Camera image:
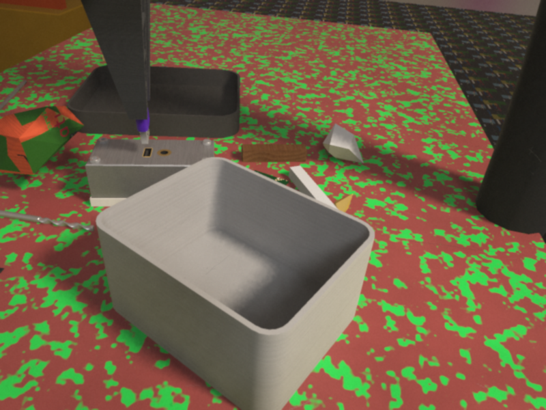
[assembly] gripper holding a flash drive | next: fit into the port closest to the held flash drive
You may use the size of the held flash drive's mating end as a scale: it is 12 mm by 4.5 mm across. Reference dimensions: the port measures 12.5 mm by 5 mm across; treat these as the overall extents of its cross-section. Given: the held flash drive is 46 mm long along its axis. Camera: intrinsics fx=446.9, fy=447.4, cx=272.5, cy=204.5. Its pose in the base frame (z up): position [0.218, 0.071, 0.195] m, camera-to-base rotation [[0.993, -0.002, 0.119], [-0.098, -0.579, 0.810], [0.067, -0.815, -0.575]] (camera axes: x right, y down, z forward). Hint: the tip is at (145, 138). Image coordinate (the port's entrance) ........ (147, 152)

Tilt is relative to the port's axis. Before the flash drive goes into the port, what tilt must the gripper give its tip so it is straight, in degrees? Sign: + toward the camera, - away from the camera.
+14°

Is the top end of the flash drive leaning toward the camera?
Yes

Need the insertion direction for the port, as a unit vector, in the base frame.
[0.00, 0.00, -1.00]

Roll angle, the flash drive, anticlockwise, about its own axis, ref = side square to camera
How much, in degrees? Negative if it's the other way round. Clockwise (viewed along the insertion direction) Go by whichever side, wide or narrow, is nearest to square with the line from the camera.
-10

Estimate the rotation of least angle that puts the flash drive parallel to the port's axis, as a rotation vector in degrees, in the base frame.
[-14, 0, 0]

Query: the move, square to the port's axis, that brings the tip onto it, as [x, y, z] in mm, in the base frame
[0.2, 0.8, 0.0]

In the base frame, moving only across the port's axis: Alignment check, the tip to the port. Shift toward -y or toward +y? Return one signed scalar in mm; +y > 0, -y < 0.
1

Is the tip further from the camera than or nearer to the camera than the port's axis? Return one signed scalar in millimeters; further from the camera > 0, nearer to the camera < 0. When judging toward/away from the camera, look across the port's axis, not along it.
-1

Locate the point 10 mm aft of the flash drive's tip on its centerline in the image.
(143, 127)

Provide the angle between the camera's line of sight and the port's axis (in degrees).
62

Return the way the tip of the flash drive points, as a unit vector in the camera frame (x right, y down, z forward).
[-0.10, 0.65, 0.75]

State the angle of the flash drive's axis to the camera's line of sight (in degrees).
49

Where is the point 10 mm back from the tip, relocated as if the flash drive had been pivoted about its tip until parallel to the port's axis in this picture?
(144, 125)

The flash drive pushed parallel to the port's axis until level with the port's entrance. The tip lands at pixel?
(147, 152)

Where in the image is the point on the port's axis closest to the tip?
(146, 137)
